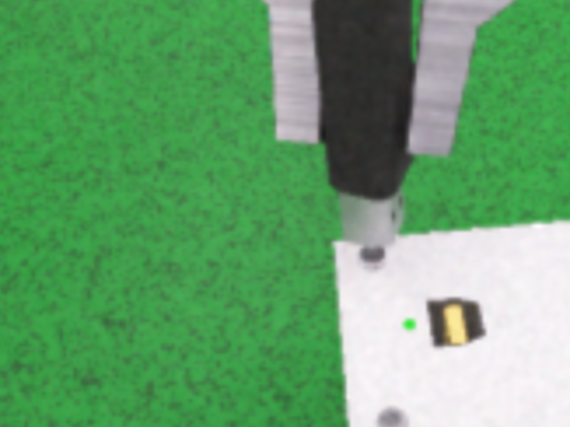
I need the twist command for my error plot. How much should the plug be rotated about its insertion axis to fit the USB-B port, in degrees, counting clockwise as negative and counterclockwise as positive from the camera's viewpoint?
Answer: 26°
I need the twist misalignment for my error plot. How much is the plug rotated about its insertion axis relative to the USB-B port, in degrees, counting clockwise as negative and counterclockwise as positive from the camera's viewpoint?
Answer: -26°
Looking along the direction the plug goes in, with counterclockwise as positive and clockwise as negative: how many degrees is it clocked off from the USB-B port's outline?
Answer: -26°
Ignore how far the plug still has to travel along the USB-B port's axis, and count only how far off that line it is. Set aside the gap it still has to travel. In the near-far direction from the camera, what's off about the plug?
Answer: It's too far from the camera.
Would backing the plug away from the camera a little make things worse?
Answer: Yes
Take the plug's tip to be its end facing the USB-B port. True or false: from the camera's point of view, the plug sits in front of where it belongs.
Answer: False
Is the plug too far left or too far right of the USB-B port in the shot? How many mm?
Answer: Left, 12.3 mm
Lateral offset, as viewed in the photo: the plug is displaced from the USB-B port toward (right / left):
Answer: Left
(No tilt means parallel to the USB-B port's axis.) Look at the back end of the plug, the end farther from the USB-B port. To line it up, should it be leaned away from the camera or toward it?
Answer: Toward it
